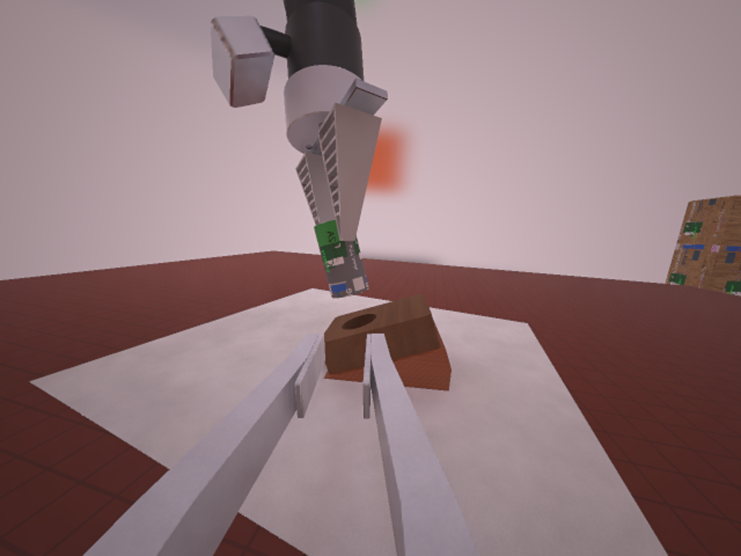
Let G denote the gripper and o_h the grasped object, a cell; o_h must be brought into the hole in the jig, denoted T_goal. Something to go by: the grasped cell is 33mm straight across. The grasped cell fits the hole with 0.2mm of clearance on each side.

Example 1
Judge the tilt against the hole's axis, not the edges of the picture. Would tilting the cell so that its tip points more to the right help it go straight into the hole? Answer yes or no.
yes
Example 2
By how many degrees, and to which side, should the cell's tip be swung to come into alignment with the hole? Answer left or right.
4 degrees, right
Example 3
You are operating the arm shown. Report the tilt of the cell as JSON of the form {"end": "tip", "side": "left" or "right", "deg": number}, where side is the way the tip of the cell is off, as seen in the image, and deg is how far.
{"end": "tip", "side": "left", "deg": 4}
